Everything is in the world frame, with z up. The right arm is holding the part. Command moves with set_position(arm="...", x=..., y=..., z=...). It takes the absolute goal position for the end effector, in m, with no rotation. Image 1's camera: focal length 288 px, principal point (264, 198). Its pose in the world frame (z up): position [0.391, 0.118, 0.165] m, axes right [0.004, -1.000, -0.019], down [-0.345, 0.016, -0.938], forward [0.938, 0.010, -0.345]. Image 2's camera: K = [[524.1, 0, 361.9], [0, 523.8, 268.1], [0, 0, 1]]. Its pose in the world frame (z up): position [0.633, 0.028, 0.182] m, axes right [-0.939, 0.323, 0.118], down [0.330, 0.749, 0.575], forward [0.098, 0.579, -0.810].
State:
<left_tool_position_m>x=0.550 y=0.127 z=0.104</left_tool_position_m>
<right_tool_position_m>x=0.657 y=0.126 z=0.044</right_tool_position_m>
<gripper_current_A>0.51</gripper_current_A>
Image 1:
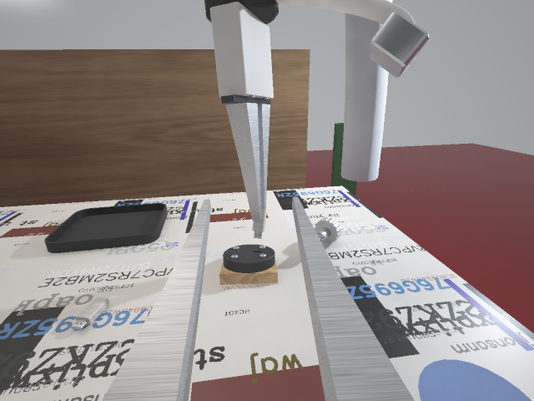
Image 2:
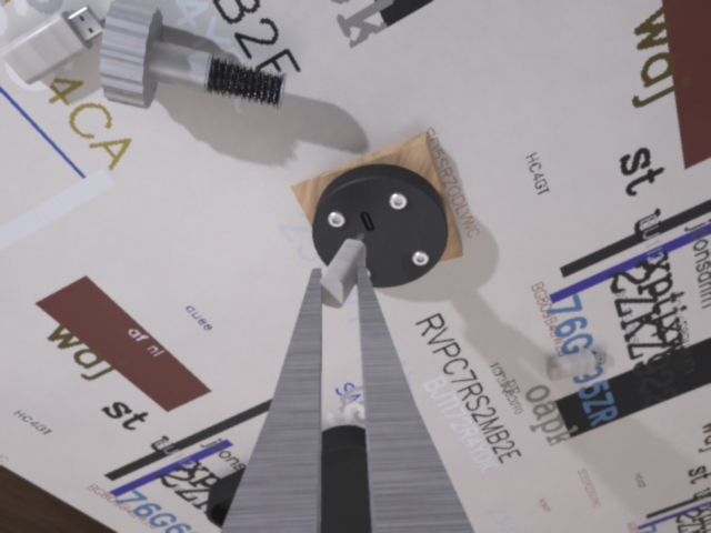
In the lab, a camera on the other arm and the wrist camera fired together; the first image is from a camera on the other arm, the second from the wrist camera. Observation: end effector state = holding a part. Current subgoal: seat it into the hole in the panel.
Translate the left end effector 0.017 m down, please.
set_position(arm="left", x=0.550, y=0.127, z=0.087)
